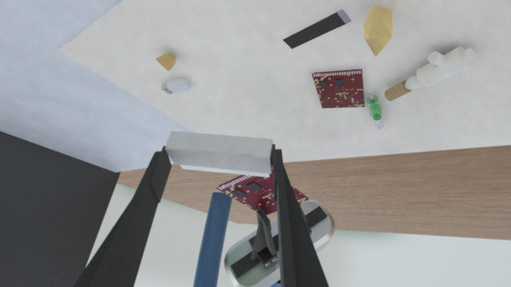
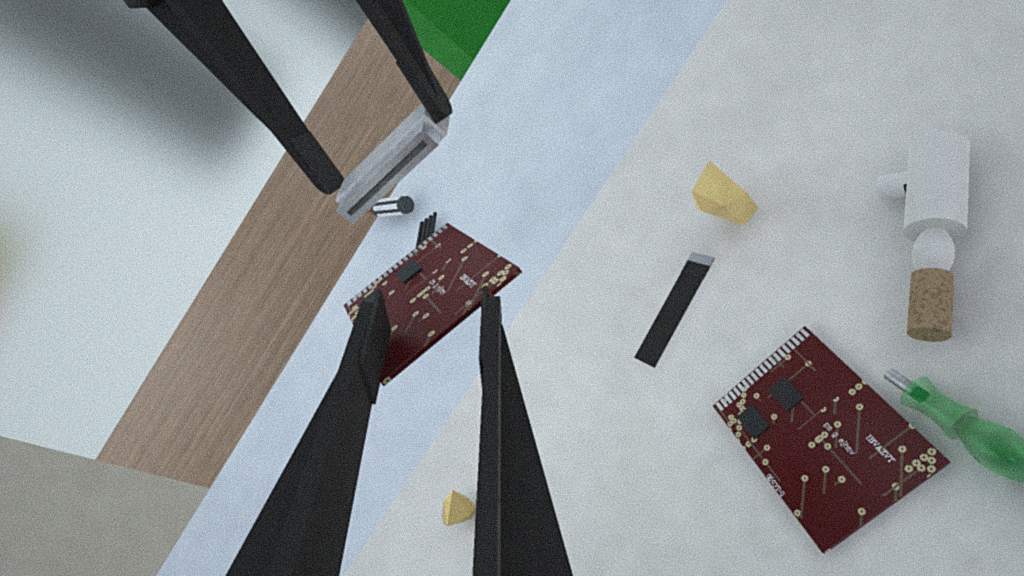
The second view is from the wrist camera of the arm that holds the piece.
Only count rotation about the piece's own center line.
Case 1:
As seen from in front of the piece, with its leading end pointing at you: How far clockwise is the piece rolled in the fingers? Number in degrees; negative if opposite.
+31.7
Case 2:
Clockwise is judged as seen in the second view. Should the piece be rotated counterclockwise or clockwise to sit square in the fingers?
Clockwise
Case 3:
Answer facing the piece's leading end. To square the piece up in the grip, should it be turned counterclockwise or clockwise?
Counterclockwise
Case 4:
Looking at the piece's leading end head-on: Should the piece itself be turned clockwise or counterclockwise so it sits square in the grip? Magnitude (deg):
Counterclockwise, 31.7°
